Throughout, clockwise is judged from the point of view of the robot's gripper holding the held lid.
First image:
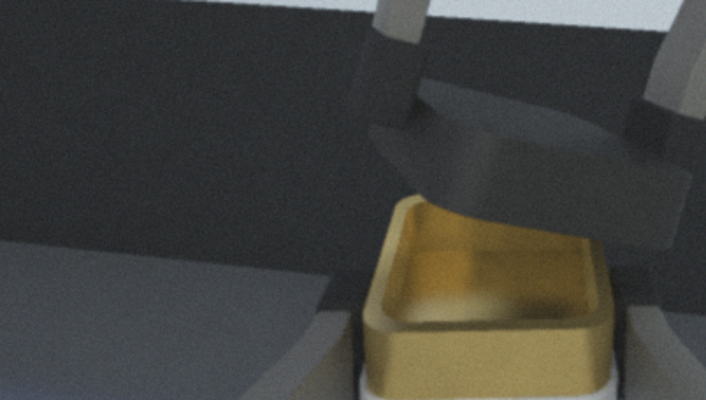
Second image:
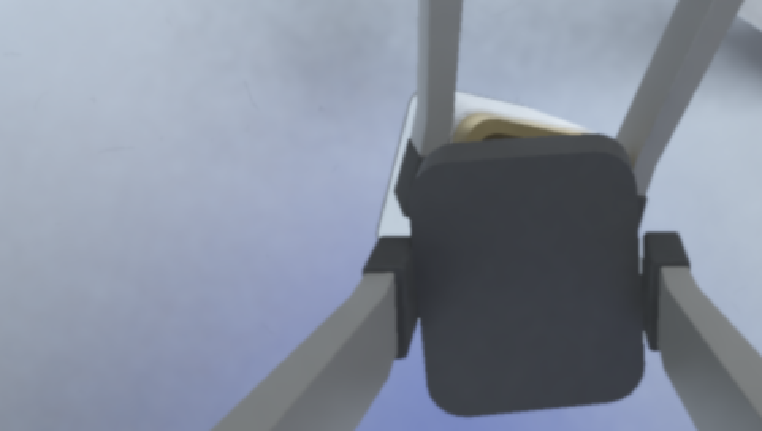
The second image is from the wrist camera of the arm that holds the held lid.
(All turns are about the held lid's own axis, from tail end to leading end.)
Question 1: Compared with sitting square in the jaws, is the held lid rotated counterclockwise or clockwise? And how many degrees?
4 degrees counterclockwise

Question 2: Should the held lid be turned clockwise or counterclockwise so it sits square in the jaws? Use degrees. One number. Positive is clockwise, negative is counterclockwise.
4
